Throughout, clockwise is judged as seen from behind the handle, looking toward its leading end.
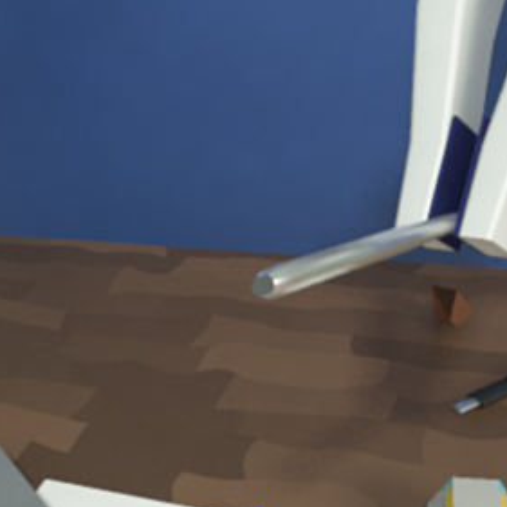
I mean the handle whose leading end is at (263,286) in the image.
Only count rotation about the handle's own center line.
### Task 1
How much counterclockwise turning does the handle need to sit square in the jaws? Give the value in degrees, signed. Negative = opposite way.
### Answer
27
